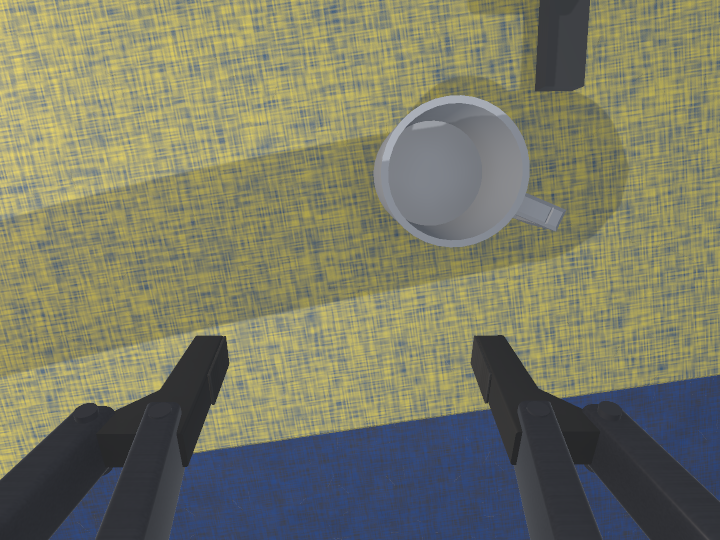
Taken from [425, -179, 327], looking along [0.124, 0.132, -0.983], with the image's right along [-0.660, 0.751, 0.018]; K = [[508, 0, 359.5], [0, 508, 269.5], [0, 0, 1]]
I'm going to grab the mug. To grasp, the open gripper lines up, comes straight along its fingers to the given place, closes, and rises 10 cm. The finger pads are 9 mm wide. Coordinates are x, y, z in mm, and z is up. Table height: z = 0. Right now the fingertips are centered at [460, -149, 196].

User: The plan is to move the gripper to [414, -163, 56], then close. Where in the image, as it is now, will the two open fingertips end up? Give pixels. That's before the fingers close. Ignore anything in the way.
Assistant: [323, 180] and [448, 181]

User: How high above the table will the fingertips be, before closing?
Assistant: 56 mm

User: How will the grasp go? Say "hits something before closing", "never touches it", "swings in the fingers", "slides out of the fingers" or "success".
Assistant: success

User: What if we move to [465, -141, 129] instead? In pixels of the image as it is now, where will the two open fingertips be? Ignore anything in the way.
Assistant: [273, 314] and [437, 314]

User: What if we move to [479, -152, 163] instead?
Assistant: [207, 352] and [403, 351]

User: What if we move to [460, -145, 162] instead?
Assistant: [259, 322] and [455, 321]

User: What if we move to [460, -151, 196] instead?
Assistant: [220, 344] and [465, 343]

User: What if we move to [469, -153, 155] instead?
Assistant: [228, 322] and [416, 321]

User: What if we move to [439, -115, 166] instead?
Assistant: [368, 338] and [566, 338]

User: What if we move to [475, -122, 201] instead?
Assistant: [266, 459] and [510, 458]
